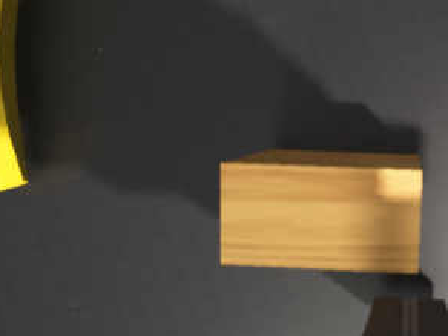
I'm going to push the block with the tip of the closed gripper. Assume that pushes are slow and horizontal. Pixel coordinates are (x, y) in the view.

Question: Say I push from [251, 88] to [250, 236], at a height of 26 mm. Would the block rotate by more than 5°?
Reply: Yes.
